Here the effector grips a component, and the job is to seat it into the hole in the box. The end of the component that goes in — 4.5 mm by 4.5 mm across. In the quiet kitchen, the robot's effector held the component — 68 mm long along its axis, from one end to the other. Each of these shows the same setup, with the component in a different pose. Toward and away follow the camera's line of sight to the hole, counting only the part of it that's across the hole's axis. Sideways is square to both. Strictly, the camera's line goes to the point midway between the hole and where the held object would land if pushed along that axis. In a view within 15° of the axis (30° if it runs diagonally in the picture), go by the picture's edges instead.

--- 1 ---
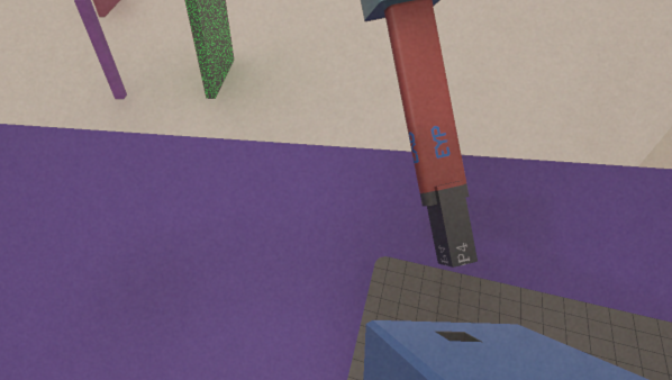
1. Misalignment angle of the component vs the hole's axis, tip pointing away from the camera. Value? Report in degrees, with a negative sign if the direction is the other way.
7.4
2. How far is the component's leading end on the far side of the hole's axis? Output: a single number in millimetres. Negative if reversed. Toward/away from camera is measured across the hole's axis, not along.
5.1
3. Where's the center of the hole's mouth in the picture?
(457, 336)
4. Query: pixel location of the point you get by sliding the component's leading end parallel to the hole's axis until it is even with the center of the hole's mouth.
(453, 327)

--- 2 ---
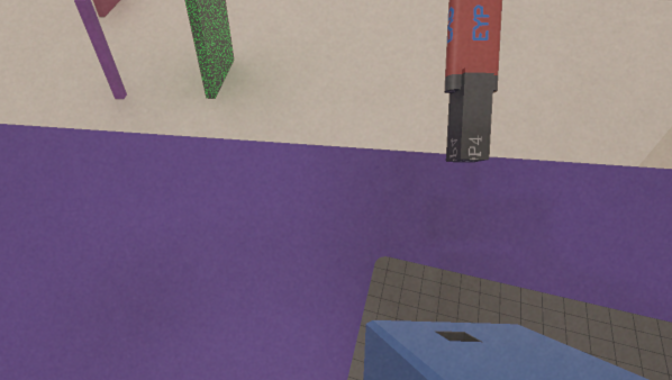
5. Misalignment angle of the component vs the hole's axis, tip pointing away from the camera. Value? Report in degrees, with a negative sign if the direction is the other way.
0.0
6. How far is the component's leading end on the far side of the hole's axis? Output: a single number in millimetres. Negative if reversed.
0.0
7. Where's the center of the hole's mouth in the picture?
(457, 336)
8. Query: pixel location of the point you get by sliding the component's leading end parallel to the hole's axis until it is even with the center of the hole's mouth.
(457, 336)

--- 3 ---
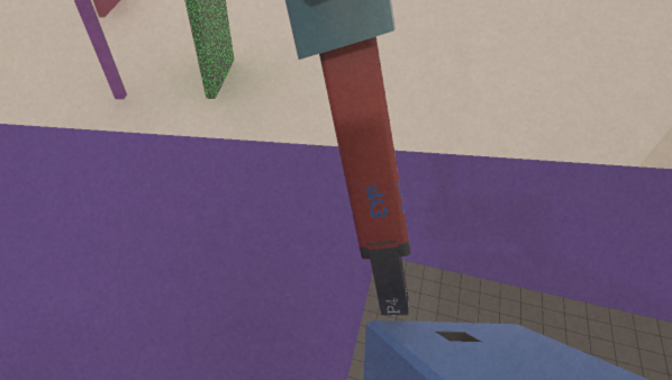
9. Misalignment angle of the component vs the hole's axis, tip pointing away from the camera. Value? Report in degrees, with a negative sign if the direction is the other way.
24.1
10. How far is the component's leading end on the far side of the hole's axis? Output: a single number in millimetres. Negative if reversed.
1.8
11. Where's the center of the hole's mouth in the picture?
(457, 336)
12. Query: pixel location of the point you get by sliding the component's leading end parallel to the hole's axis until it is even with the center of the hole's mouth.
(394, 324)

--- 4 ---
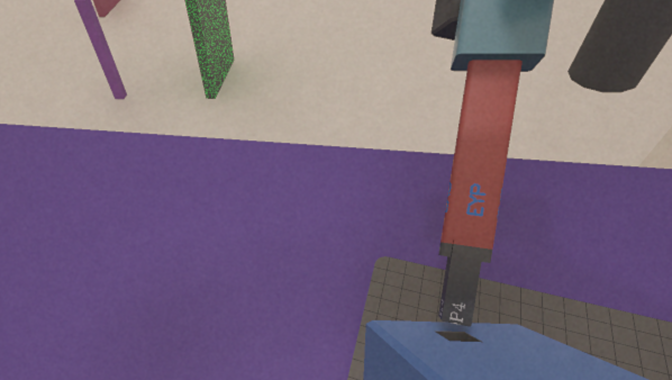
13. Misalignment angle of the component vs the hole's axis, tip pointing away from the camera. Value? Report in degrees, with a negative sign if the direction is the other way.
-4.2
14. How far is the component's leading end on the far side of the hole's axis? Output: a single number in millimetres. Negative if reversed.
4.1
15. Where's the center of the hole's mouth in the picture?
(457, 336)
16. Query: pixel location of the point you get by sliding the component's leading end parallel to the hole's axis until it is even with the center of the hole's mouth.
(453, 329)

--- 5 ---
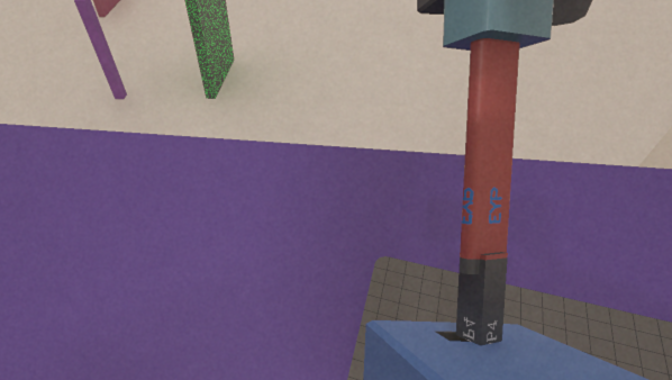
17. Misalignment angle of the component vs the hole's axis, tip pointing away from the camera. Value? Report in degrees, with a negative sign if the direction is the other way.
4.9
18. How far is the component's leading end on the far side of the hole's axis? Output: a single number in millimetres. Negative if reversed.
-0.9
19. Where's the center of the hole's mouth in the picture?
(457, 336)
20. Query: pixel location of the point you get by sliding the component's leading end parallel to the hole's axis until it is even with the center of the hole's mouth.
(478, 341)

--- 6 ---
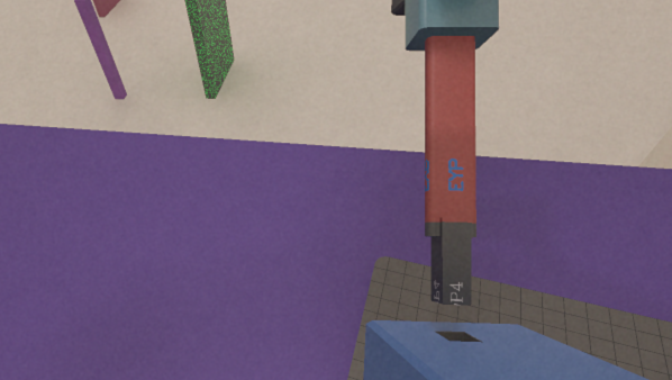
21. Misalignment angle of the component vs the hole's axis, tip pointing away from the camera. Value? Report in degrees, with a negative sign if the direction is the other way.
-5.4
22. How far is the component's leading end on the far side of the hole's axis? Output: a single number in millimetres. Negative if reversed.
0.1
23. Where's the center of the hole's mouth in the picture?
(457, 336)
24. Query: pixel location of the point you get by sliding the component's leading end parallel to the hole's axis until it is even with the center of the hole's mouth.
(448, 334)
